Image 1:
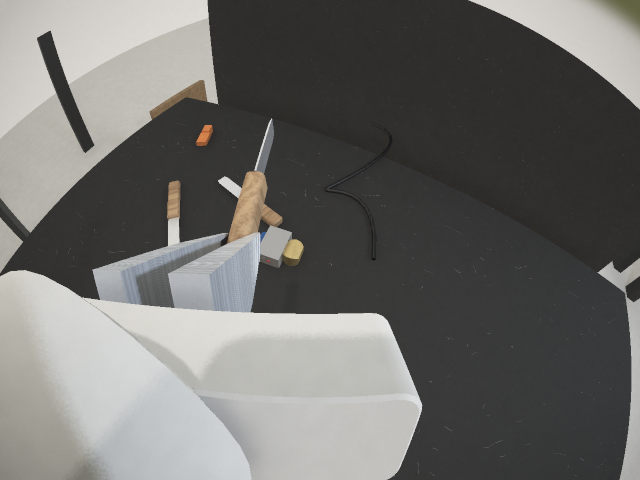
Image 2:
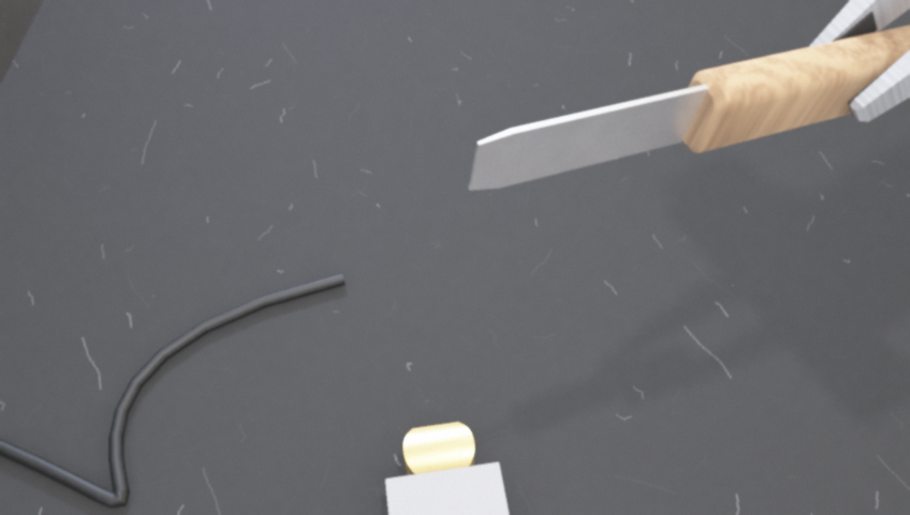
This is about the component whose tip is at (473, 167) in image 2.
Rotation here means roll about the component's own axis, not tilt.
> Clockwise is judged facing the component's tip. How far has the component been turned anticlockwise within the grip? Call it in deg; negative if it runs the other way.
0

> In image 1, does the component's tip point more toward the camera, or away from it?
away

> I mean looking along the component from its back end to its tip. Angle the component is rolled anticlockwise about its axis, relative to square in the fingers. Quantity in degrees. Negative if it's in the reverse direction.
0

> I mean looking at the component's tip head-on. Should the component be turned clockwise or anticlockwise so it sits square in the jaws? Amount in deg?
0°
